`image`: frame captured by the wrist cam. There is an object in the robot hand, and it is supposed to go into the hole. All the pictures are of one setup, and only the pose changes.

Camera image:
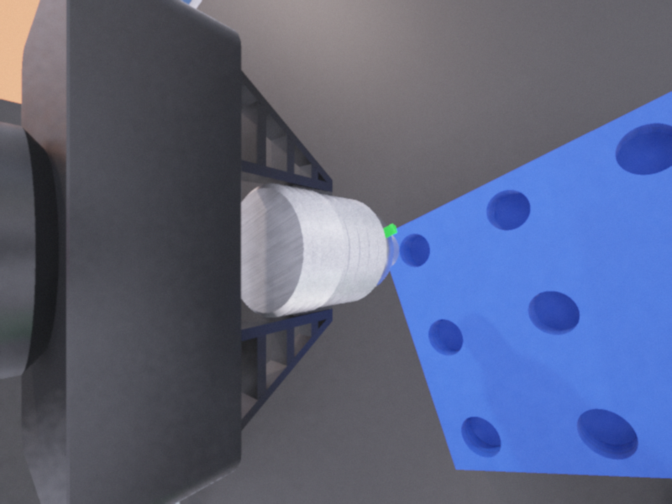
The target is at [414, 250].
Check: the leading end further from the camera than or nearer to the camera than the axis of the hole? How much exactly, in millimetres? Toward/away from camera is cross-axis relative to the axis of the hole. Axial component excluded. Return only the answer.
0 mm
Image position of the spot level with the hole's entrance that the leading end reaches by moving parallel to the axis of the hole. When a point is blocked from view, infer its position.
[414, 250]

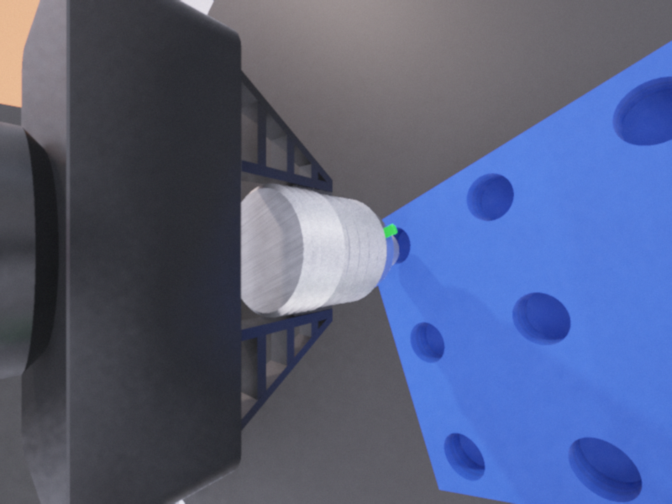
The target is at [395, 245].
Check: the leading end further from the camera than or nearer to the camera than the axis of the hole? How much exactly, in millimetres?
0 mm
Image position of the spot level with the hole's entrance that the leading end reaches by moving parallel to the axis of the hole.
[395, 250]

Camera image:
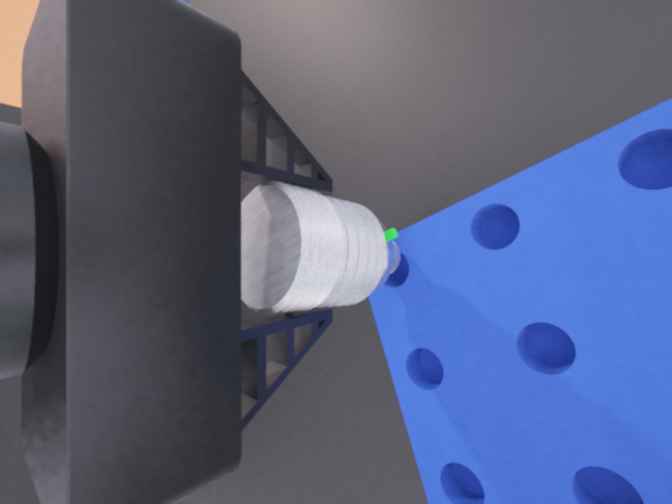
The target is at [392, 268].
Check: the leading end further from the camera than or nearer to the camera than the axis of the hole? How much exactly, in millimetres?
0 mm
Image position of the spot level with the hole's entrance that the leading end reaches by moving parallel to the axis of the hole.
[391, 256]

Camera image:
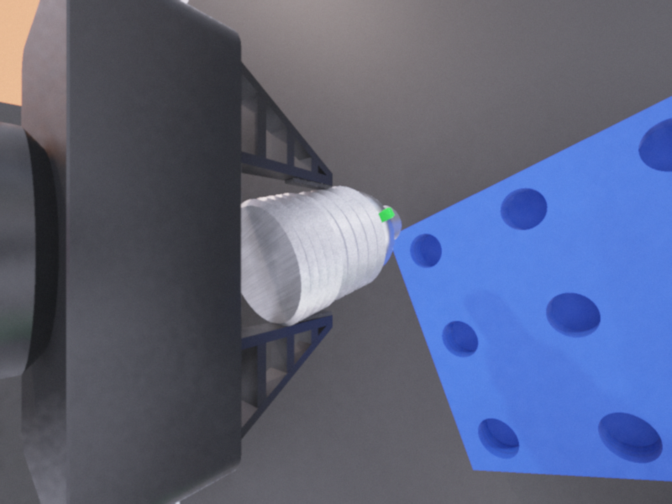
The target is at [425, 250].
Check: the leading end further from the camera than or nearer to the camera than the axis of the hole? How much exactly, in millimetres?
Further, 4 mm
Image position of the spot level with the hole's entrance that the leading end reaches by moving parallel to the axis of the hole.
[417, 224]

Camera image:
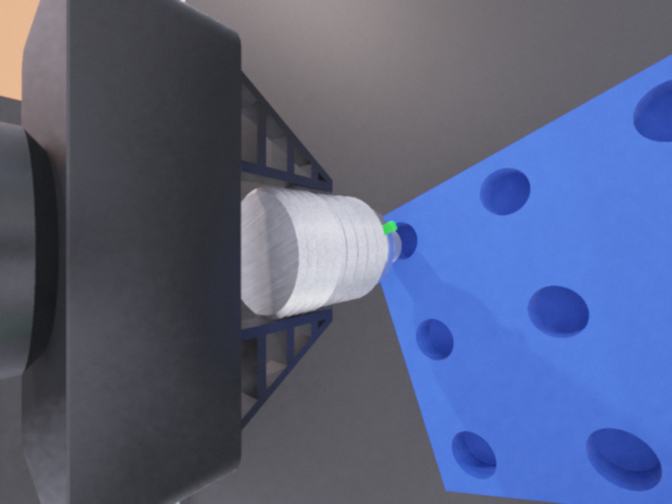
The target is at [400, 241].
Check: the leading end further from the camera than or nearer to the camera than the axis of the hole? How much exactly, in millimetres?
Further, 3 mm
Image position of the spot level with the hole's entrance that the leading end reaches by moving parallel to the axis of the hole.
[394, 245]

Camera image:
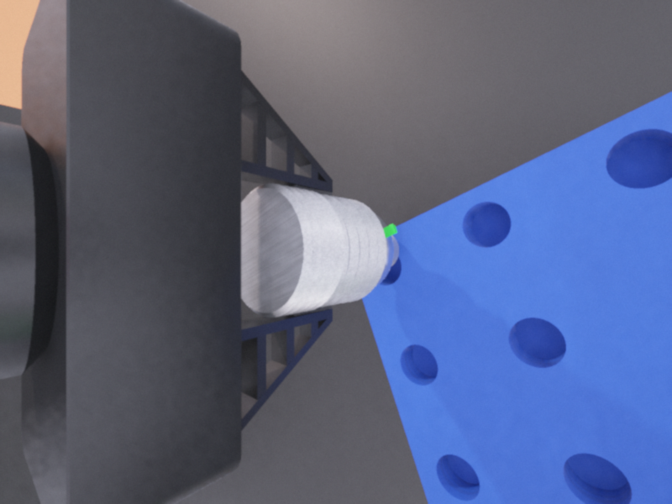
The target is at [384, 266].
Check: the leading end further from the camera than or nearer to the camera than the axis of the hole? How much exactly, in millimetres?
Nearer, 2 mm
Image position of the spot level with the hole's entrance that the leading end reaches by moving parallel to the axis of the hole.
[387, 250]

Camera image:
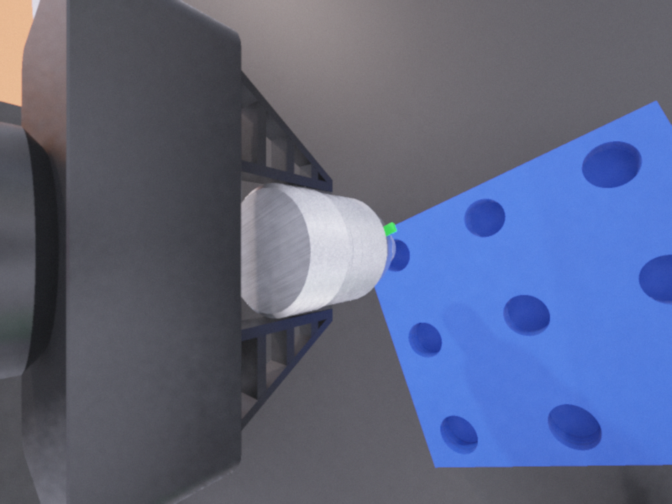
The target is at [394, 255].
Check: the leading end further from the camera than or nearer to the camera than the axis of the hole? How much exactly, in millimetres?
Nearer, 5 mm
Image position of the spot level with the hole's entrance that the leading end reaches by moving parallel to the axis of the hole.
[404, 248]

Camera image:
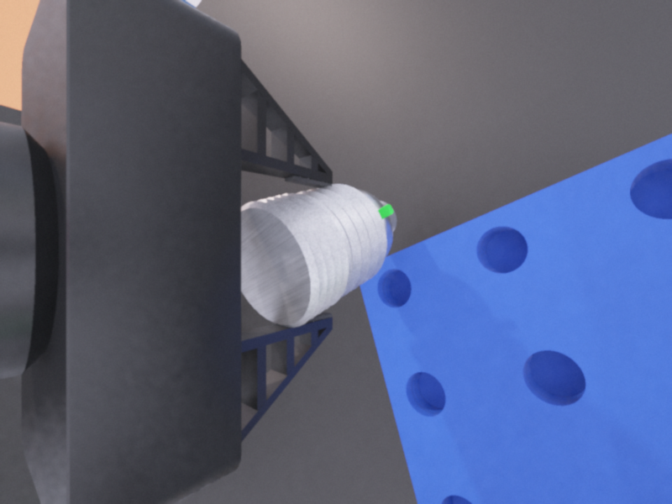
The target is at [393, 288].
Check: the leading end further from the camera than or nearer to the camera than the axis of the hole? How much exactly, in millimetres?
Further, 8 mm
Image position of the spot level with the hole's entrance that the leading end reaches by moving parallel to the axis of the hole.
[387, 220]
